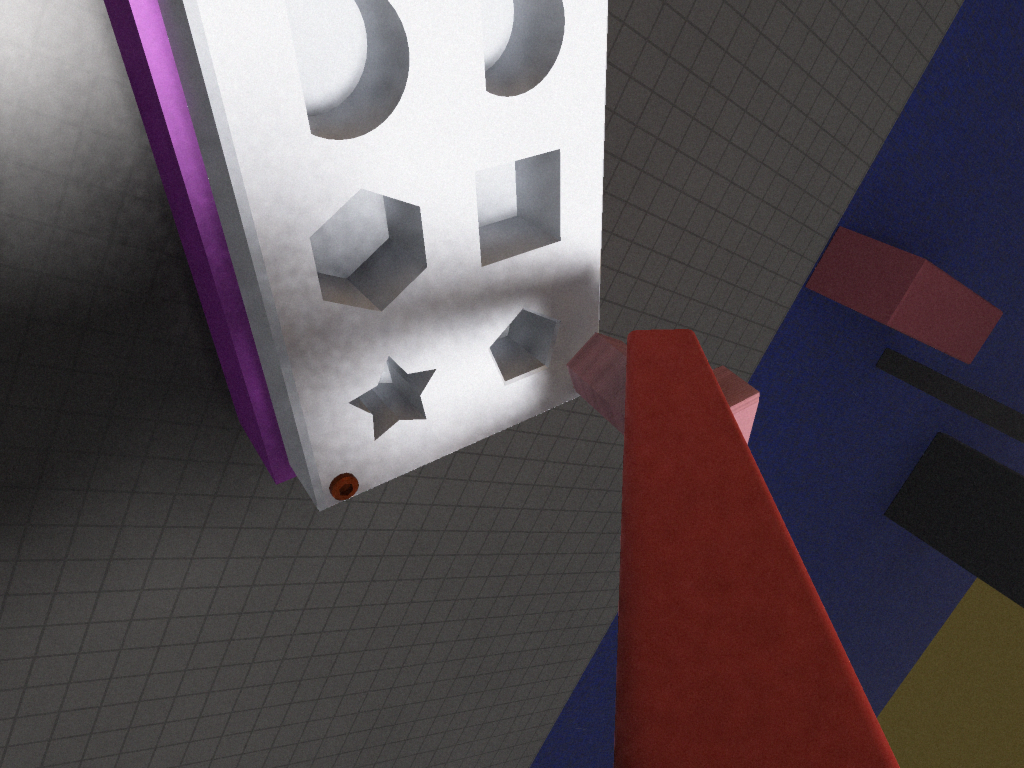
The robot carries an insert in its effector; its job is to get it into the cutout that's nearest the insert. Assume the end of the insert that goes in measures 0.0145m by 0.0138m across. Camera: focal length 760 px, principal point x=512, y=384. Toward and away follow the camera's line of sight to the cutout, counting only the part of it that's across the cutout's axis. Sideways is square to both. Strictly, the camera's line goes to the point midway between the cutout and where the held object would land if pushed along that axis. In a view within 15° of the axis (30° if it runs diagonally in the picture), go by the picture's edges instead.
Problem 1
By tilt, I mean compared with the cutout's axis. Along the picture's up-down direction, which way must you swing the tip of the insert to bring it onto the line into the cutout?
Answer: Downward

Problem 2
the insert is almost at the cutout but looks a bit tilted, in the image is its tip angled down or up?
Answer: its tip is angled up.

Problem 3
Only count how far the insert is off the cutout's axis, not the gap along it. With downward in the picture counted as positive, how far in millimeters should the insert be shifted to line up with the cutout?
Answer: +6.2 mm

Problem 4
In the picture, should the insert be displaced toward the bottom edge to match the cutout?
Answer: Yes

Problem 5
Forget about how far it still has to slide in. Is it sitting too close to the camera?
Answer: No

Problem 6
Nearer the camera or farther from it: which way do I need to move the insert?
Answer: Nearer the camera.

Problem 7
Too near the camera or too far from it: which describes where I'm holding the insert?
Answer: Too far from it.

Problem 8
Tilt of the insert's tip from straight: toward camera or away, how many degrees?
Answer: Toward, 3°

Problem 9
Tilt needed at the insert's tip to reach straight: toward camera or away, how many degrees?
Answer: Away, 3°

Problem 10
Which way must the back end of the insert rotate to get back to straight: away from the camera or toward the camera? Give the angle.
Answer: Toward the camera, 3°
